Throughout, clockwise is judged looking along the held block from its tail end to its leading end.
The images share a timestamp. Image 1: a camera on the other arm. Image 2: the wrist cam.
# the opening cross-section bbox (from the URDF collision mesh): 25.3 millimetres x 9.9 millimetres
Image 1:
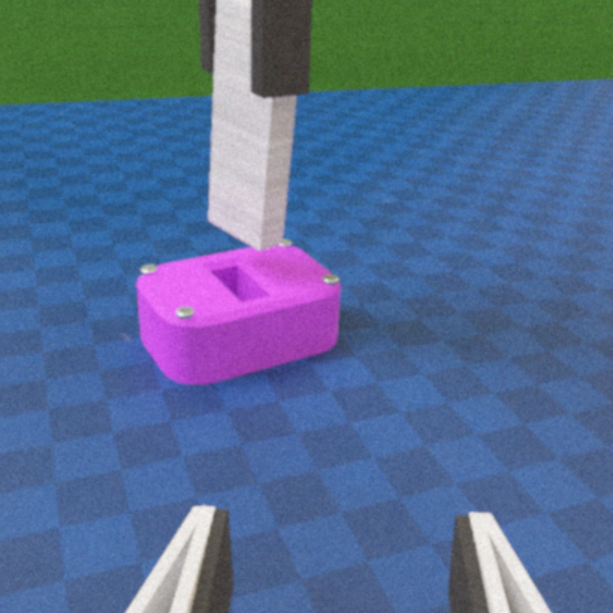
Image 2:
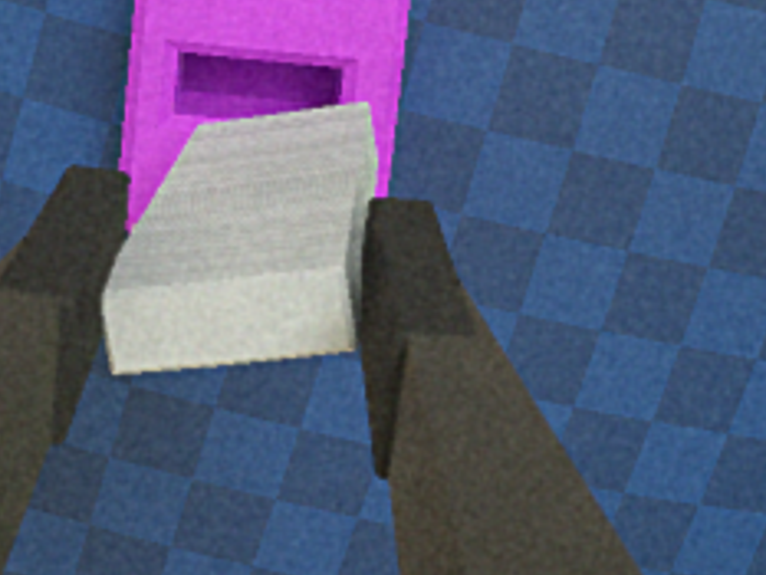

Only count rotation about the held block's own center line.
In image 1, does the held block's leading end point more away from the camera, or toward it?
Away
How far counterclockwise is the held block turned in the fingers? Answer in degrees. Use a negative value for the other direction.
+15
